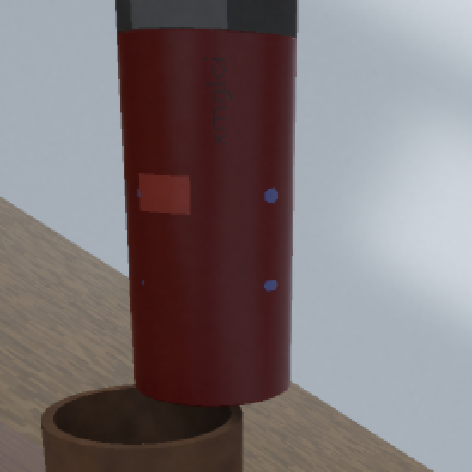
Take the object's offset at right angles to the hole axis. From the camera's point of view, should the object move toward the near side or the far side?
Toward the near side.

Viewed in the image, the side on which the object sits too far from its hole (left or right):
Right

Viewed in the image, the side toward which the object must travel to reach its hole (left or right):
Left
